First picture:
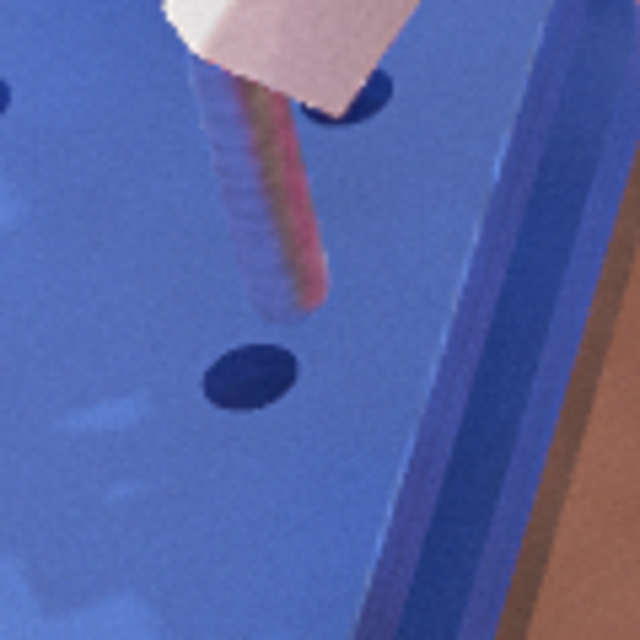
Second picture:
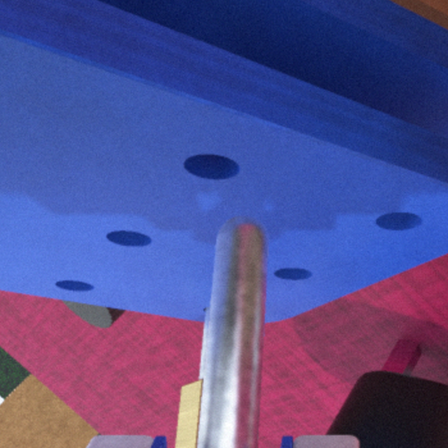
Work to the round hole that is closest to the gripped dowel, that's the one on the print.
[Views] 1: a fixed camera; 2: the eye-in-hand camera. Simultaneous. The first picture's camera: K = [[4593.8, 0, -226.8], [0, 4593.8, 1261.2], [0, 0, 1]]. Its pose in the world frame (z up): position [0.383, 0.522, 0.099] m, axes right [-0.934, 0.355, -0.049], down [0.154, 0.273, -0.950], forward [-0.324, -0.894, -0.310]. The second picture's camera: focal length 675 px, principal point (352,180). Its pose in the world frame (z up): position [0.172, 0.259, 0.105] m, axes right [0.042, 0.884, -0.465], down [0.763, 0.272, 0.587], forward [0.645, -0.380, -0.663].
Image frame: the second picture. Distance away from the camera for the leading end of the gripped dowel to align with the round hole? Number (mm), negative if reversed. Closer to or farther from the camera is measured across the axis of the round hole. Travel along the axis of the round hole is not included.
4.2
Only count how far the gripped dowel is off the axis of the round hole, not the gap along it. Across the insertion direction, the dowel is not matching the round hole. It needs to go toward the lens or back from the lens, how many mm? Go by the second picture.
Back from the lens, 4.2 mm.
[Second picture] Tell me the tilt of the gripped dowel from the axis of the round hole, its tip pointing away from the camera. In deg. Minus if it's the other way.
0
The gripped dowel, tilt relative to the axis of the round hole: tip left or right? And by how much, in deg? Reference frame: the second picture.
0°
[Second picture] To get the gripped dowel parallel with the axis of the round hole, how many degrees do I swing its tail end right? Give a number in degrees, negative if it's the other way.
0
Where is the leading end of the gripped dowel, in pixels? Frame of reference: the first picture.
(294,313)
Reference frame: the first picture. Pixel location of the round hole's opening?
(250,377)
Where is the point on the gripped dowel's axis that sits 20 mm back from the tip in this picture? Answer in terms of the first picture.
(242,96)
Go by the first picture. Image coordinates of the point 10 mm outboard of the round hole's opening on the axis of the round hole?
(224,275)
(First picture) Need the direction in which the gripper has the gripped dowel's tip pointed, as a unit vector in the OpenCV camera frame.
[0.27, 0.60, 0.75]
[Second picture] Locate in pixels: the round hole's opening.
(211,167)
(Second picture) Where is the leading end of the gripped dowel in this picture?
(244,217)
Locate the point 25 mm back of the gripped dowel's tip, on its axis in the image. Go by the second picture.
(228,432)
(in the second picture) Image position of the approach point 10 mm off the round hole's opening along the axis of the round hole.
(204,237)
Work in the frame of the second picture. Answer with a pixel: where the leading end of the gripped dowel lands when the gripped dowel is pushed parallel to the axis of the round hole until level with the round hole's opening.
(249,156)
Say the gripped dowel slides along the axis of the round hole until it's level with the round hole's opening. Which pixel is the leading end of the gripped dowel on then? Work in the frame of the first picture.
(315,401)
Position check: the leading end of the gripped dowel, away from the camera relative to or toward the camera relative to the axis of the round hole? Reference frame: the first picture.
Toward
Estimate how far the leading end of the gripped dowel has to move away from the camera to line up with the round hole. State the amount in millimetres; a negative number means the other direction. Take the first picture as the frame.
4.6
